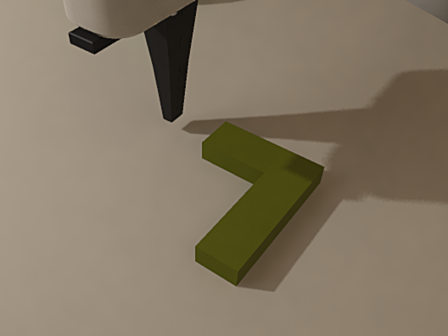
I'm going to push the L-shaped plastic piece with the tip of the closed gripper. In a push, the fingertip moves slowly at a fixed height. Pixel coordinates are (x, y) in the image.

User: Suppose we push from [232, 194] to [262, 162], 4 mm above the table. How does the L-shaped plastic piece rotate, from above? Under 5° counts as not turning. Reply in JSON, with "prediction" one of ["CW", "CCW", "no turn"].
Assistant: {"prediction": "CW"}
